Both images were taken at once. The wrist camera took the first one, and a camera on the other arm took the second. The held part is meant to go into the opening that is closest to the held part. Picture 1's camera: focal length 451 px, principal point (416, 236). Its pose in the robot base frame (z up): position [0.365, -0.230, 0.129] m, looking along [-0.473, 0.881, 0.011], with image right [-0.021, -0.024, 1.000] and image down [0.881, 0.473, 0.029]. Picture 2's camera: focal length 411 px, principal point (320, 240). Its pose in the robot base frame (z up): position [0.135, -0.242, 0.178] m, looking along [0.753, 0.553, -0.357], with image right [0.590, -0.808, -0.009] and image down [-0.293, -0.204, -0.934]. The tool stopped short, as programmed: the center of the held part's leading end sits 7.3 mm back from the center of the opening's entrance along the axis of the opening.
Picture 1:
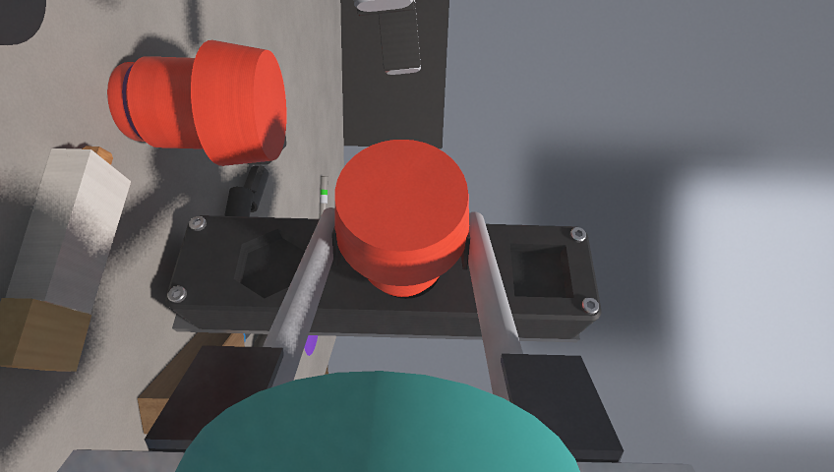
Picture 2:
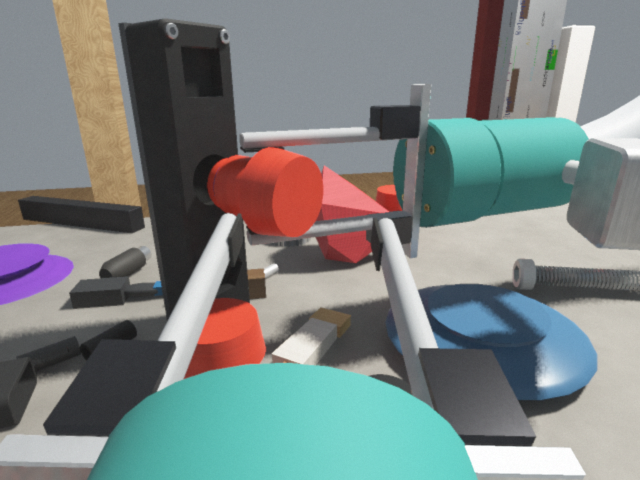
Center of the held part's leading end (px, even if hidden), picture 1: (402, 264)
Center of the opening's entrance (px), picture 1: (406, 266)
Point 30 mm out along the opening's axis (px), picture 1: (406, 231)
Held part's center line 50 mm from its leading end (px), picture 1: (401, 196)
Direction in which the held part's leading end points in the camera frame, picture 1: [-0.02, 0.47, 0.88]
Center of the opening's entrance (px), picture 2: (214, 180)
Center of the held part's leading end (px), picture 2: (226, 183)
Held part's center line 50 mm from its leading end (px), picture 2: (295, 196)
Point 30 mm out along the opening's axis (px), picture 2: (251, 187)
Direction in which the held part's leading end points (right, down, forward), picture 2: [-0.81, -0.21, 0.55]
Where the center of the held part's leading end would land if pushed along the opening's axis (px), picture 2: (218, 182)
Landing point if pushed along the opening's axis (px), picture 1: (402, 271)
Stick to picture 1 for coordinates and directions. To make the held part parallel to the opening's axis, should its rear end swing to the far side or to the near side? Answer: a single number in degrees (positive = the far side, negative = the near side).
0
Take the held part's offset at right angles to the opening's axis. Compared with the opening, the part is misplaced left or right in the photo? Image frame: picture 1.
Left
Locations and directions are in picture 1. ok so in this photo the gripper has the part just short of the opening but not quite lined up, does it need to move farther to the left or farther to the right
farther to the right
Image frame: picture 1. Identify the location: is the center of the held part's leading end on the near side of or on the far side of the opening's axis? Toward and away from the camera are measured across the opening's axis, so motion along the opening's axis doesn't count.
Near side
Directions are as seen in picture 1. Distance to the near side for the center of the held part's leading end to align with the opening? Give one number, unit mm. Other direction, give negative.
-2.6
